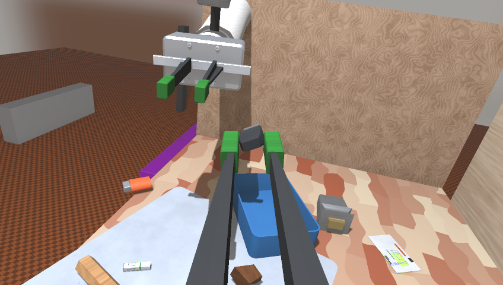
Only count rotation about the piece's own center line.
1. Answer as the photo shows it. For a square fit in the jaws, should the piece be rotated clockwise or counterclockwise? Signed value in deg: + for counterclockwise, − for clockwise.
-20

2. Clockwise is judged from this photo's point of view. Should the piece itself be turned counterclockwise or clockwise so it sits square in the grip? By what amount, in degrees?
clockwise, 20°
